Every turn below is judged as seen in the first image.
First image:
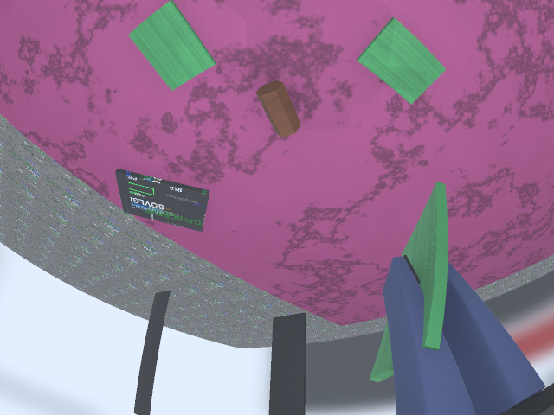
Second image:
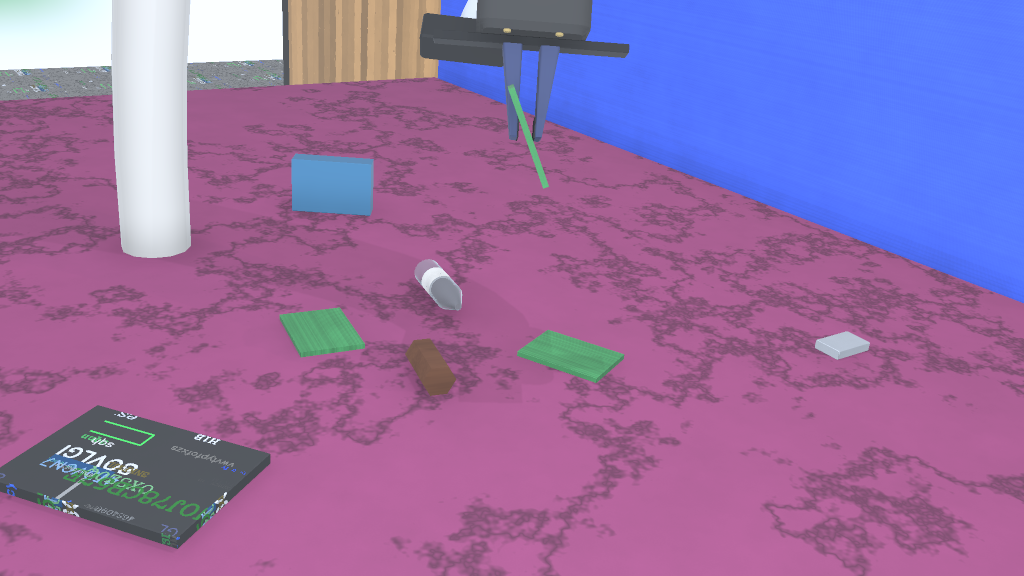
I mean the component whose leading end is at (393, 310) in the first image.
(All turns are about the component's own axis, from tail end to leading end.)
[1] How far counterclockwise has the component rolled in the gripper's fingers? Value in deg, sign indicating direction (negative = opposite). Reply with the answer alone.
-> -24

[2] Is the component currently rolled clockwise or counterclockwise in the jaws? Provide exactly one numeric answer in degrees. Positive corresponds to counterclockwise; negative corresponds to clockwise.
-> -24
